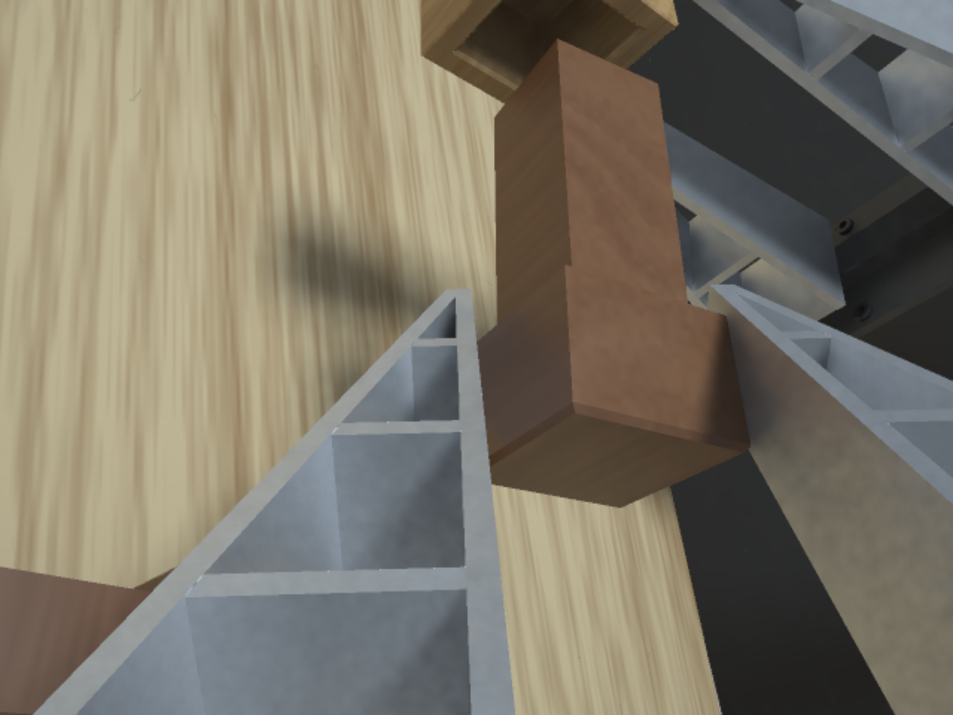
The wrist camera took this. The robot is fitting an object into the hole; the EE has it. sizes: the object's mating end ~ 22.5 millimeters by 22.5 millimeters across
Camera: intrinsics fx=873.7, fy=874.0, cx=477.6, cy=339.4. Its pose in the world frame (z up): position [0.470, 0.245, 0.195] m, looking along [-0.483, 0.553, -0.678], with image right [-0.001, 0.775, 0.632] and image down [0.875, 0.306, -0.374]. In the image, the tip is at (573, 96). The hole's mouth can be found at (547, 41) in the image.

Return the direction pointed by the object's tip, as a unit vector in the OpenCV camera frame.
[0.00, -0.88, 0.48]
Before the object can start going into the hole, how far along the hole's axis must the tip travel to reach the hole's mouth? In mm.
8.0 mm
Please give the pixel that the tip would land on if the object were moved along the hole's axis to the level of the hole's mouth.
(570, 68)
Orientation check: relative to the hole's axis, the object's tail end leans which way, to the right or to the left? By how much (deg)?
2° left
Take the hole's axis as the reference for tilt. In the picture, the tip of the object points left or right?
right
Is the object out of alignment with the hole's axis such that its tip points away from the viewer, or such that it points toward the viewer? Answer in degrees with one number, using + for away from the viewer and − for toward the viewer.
-2
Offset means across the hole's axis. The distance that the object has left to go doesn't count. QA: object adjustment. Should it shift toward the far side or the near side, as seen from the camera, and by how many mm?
Near side, 7.3 mm
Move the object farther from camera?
No
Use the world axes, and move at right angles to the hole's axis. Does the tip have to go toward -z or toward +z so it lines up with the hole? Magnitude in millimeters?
2.0 mm +z
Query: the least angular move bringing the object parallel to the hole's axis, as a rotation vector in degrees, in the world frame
[0, -3, 0]
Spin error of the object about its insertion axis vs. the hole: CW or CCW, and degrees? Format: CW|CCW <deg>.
CCW 9
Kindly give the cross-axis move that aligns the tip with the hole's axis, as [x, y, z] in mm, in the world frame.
[-0.1, -7.9, 2.0]
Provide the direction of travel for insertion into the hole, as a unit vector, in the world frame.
[-1.00, 0.00, -0.05]
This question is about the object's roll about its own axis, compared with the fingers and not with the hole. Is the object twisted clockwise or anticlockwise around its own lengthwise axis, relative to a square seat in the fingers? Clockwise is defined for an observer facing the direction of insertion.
clockwise
